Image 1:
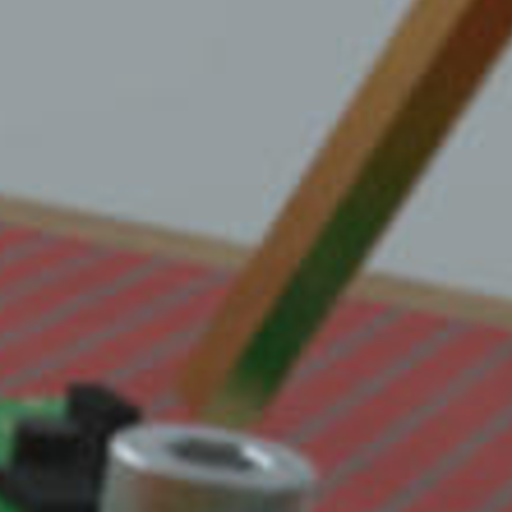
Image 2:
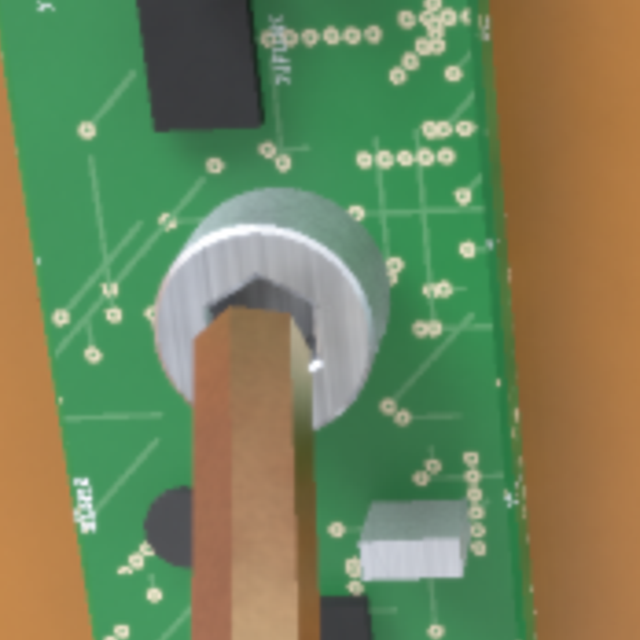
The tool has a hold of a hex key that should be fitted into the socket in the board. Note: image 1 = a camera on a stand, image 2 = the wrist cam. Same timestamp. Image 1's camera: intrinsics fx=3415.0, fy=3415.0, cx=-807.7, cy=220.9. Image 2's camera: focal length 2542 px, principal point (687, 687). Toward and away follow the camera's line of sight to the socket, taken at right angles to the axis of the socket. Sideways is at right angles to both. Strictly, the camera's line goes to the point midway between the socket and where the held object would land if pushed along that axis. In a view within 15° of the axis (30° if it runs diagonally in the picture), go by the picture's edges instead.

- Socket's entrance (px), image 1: (214, 453)
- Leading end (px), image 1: (216, 403)
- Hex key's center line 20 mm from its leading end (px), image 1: (331, 224)
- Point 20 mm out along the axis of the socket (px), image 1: (252, 218)
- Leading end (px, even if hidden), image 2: (252, 340)
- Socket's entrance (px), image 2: (263, 335)
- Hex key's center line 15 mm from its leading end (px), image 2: (254, 498)
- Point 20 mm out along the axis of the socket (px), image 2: (216, 428)
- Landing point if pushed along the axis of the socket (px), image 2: (261, 323)
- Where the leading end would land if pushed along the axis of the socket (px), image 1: (208, 450)
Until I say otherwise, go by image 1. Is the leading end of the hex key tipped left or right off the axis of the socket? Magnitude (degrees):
19° left
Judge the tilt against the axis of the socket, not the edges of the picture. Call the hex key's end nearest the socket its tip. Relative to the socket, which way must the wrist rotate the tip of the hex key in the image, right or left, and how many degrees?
Right, 19 degrees
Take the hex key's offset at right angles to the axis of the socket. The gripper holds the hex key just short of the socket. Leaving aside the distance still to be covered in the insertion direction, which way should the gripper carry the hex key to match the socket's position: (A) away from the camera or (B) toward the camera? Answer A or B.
B
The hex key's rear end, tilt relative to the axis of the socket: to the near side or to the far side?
Near side
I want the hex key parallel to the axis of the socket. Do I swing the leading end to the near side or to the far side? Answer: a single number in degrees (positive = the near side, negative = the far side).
22
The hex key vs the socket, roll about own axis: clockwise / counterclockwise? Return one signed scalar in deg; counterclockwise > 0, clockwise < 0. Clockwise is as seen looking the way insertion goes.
13
